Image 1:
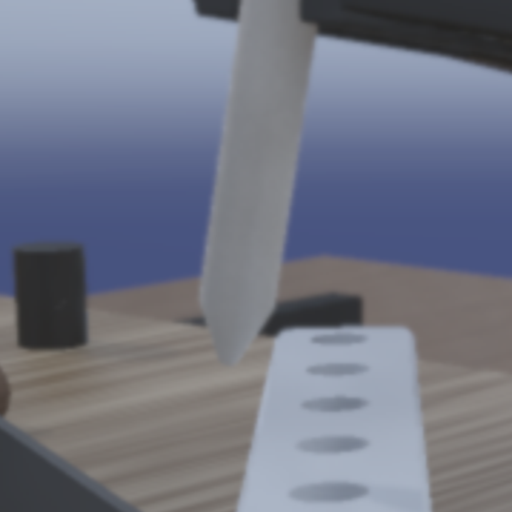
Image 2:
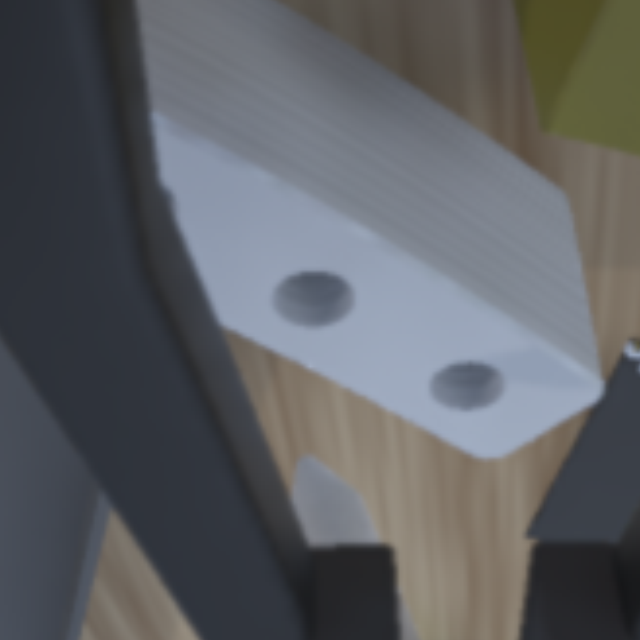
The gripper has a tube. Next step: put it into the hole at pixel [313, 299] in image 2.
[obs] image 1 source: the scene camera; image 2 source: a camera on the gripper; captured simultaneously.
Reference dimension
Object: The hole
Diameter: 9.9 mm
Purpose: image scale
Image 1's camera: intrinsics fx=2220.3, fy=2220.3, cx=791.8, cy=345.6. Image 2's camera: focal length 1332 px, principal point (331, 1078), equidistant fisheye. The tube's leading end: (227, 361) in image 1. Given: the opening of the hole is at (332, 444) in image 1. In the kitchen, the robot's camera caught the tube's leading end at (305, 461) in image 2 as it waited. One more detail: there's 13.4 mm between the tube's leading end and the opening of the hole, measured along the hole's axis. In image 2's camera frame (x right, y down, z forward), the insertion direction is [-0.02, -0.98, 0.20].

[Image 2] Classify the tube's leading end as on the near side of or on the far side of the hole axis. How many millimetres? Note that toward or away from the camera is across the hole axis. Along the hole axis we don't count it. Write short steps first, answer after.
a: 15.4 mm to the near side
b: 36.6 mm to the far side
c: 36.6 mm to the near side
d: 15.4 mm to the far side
Image 2: tip at (305, 461), hole at (313, 299)
Image 1: tip at (227, 361), hole at (332, 444)
Let g be the gap along the axis, d the offset away from image 2's camera, and s the offset to the right in image 2
s ≈ -1.3 mm
In image 2 it looks 20.3 mm out along the axis: 0.7 g + 0.71 d = 20.3
In image 1 it looks 11.1 mm out along the axis: 0.97 g - 0.14 d - 0.18 s = 11.1
Solving: g = 13.4 mm, d = 15.4 mm
Final answer: d
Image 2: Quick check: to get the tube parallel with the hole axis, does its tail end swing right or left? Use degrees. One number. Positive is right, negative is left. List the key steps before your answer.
Tip at (305, 461)
10 mm back along its center line: (330, 522)
If it were straight, that would be at (307, 525)
The difference has a component of 23.5 px right
At about 8.5 px/mm, that's 23.5 / 8.5 = 2.8 mm
Its tail end leans asin(2.8 / 10) = 16° that way, so its tip points left
Final answer: -16
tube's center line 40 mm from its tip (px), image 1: (272, 64)
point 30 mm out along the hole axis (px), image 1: (325, 222)
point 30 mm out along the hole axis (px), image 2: (317, 493)
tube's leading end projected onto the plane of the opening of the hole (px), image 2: (304, 382)
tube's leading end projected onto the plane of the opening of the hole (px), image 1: (231, 463)
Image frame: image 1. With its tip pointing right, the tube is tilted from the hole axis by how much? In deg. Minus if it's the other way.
-10
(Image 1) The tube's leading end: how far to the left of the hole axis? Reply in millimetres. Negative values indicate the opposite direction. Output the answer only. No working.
13.0
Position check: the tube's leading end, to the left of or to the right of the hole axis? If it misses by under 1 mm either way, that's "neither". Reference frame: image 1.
left
